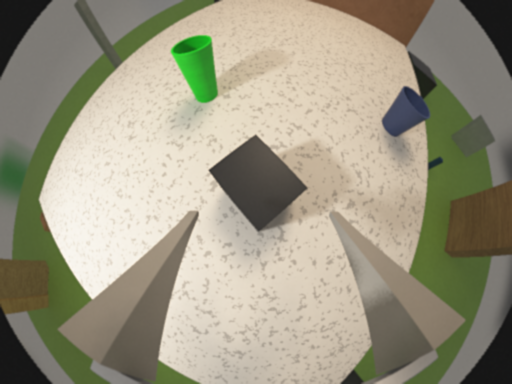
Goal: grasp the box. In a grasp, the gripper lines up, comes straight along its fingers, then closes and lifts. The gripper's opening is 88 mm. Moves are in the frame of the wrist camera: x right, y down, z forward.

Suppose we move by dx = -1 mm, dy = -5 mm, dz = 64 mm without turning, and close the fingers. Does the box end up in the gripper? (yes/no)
no
